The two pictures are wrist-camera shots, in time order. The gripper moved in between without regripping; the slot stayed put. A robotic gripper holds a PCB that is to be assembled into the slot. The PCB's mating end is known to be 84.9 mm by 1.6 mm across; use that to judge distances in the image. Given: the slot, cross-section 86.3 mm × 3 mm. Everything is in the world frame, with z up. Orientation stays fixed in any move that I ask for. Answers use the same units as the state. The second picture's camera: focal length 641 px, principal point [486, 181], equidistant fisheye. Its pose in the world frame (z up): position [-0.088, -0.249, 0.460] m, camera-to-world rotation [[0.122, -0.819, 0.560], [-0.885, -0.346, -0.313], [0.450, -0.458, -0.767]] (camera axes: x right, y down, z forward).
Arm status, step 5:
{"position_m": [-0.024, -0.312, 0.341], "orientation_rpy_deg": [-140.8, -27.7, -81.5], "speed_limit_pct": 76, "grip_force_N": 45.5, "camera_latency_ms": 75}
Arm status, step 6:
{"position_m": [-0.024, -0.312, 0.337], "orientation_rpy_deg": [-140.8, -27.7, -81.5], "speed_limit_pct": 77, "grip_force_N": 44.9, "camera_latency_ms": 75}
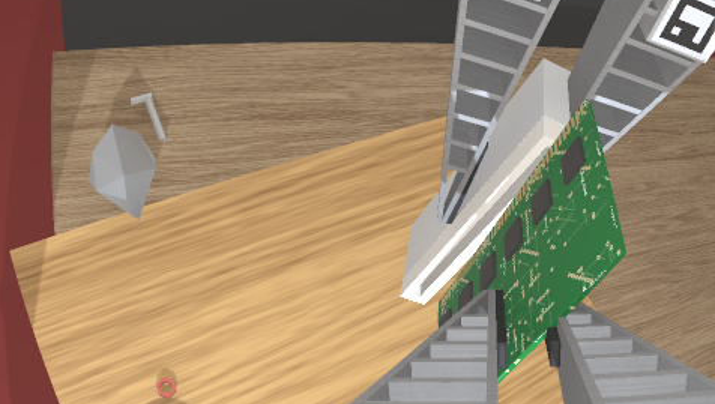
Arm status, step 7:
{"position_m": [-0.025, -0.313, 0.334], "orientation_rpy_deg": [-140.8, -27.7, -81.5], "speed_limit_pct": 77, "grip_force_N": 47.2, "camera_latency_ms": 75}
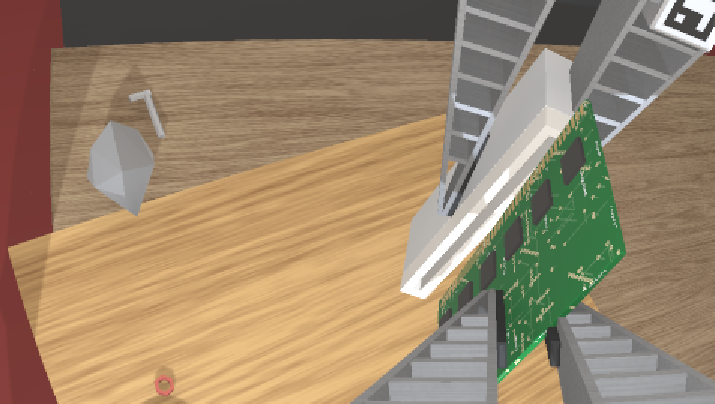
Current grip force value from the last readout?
47.2 N
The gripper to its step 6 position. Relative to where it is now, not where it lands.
[0.001, 0.001, 0.003]
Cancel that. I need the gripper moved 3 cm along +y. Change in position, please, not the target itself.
[0.000, 0.030, 0.000]
